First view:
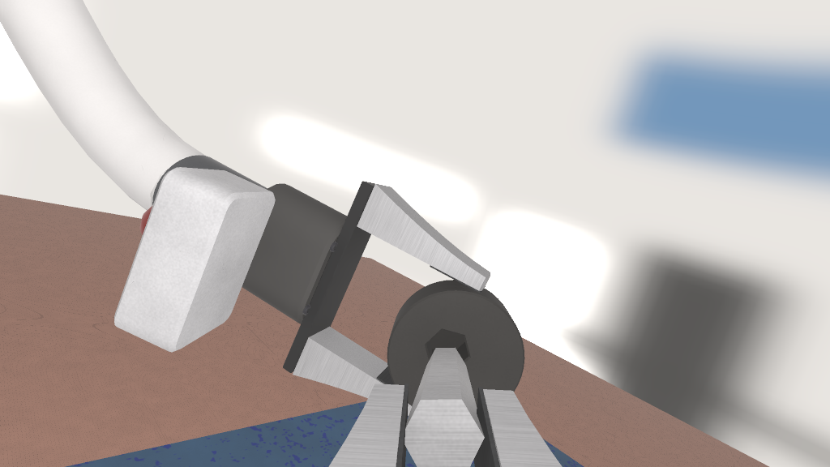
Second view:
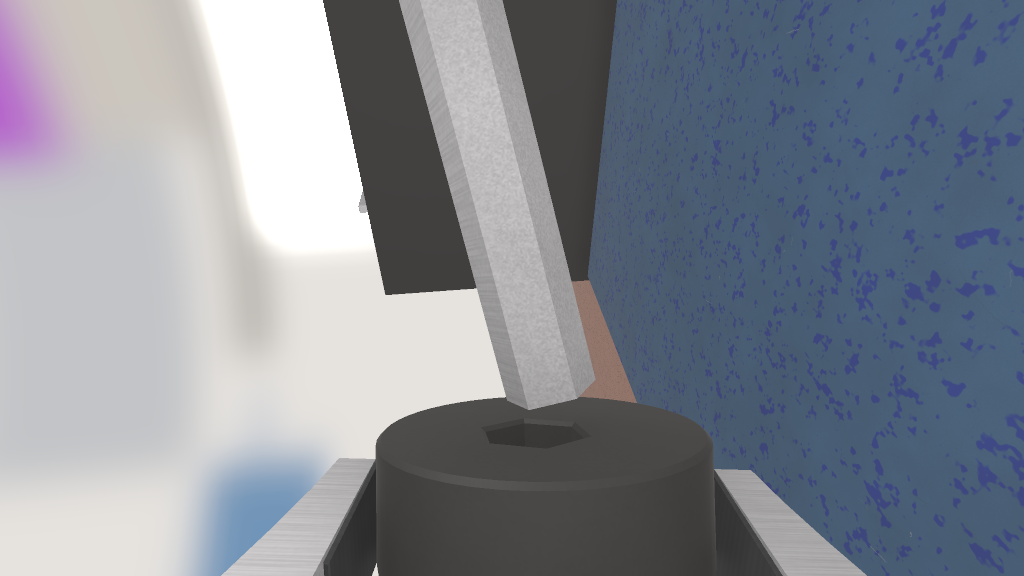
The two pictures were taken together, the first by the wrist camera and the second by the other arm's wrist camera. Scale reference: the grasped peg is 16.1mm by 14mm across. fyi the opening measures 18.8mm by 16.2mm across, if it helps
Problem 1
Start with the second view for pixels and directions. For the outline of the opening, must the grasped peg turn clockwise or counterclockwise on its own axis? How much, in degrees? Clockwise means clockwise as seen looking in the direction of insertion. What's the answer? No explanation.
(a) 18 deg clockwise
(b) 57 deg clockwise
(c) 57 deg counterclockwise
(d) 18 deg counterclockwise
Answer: a

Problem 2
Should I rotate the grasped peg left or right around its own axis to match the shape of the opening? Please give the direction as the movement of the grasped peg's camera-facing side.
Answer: left

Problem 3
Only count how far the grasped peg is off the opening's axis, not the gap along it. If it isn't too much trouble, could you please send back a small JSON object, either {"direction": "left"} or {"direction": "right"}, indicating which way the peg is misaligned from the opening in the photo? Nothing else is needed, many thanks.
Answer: {"direction": "right"}

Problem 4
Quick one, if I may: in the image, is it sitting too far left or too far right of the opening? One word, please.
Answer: right

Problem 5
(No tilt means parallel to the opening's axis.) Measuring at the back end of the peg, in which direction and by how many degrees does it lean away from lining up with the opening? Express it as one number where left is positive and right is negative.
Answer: +13°

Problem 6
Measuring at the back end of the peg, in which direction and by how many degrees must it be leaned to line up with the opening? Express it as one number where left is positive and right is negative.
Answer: -13°

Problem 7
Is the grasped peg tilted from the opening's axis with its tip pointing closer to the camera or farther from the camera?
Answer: farther

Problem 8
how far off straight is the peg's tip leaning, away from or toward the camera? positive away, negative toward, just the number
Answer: +9°
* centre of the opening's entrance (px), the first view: [447, 351]
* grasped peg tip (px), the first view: [446, 365]
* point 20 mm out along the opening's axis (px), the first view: [449, 372]
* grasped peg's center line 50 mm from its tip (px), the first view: [444, 393]
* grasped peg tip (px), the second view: [551, 390]
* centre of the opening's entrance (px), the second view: [533, 431]
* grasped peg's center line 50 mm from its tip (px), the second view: [477, 106]
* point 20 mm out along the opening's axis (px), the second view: [531, 317]
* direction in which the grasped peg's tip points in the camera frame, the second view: [0.25, 0.96, 0.12]
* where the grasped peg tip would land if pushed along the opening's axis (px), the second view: [551, 430]
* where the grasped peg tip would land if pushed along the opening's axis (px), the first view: [445, 358]

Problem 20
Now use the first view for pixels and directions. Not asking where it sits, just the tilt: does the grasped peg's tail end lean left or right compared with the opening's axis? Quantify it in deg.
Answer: left, 1 deg

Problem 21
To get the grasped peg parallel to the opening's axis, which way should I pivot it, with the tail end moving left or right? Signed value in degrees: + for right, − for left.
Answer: 1
